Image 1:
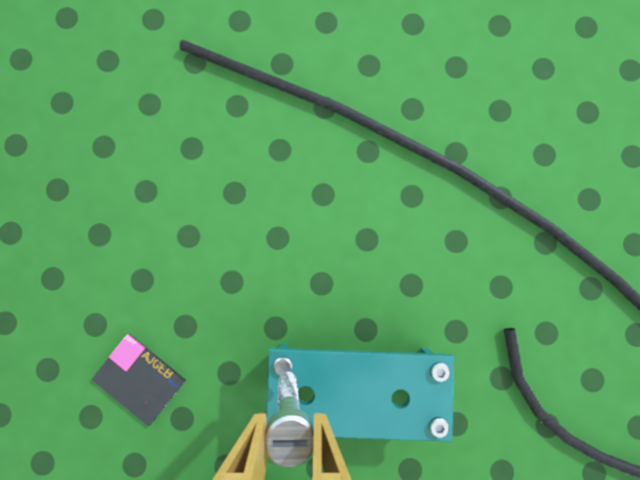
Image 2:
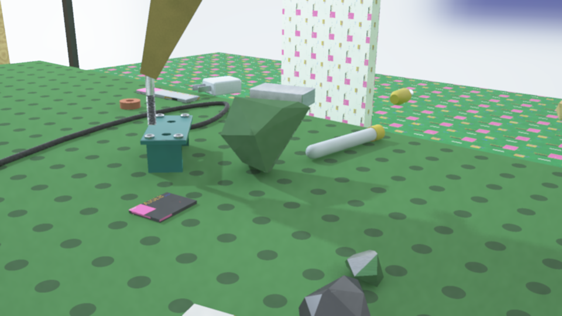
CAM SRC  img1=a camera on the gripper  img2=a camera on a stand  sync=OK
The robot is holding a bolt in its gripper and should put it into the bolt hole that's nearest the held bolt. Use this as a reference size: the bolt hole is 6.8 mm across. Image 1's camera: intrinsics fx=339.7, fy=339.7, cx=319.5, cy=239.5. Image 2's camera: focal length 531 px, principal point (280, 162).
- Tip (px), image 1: (287, 380)
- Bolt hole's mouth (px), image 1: (305, 395)
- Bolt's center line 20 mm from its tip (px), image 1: (288, 406)
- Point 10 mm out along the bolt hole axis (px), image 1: (304, 407)
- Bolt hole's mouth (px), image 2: (166, 134)
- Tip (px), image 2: (152, 124)
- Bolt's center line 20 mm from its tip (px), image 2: (150, 95)
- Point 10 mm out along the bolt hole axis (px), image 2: (165, 120)
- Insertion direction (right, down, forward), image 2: [-0.01, 0.94, 0.33]
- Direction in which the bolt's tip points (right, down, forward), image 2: [0.00, 0.97, 0.23]
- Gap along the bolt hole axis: 8.7 mm
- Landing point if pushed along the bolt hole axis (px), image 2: (153, 136)
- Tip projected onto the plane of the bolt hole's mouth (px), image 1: (289, 371)
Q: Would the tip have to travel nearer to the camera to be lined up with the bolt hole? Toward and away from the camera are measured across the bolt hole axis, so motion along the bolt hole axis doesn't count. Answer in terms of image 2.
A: No
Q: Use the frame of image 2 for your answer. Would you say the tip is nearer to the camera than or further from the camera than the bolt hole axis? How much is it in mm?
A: Nearer, 4.9 mm
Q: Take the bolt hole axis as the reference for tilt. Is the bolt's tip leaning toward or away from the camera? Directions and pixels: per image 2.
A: It's leaning toward the camera.
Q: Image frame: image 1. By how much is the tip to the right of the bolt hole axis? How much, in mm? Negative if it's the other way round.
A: -7.2
